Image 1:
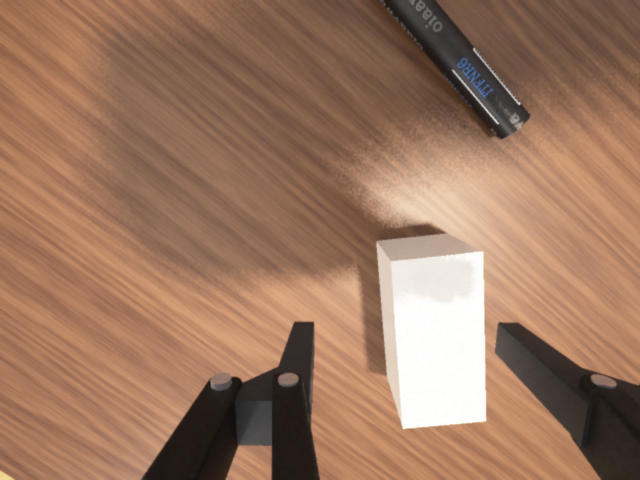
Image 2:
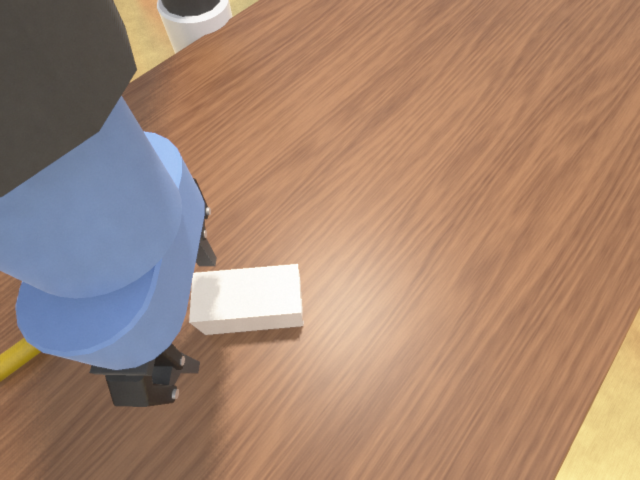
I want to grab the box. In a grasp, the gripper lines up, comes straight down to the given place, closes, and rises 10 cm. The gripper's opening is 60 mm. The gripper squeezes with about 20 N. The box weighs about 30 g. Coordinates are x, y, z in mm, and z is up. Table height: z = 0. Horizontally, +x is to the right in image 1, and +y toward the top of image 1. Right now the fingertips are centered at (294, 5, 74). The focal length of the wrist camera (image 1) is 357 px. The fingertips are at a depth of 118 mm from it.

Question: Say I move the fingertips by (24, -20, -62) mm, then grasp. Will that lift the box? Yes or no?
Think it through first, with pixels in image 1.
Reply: Open fingertips: (363, 316) and (481, 316)
Their height above the table: 12 mm
Way in: clear.
The fingers overlap it by 29 mm from their tips.
Width at the pads: 38 mm
Once gripped, the pads press on it about 5° from head-on.
Weight: about 30 g
Center of mass: (427, 324), 1 mm horizontally from the middle of where it's gripped
The pads can hold that.
Answer: Yes

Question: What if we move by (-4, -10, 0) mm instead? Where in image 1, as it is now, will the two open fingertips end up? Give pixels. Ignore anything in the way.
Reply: (303, 366) and (482, 366)

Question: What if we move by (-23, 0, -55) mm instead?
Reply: (268, 283) and (393, 284)
